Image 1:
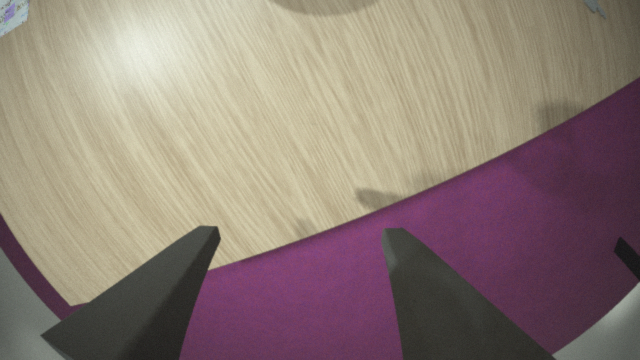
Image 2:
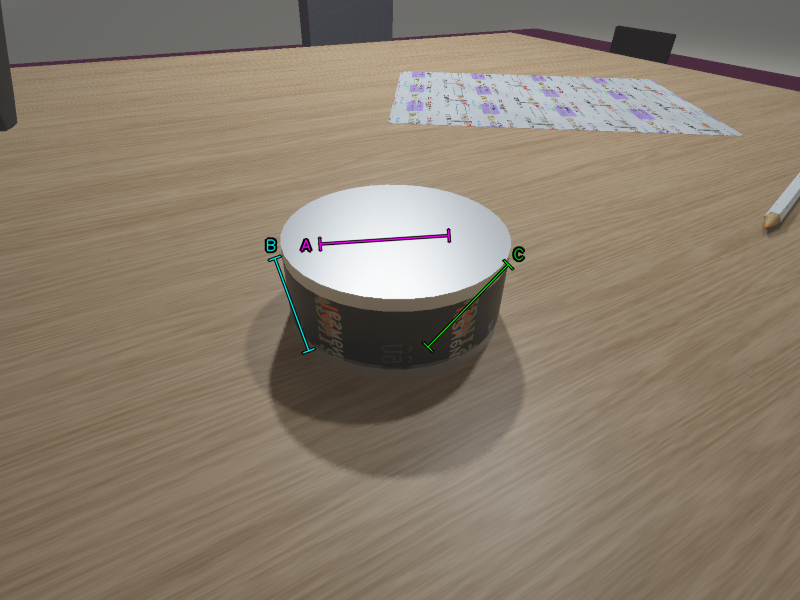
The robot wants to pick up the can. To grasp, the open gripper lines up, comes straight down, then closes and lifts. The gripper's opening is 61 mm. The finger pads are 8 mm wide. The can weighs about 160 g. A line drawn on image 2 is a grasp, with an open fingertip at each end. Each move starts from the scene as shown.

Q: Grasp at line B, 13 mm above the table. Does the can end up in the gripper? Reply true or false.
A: false

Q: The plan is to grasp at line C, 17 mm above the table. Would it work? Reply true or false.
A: false
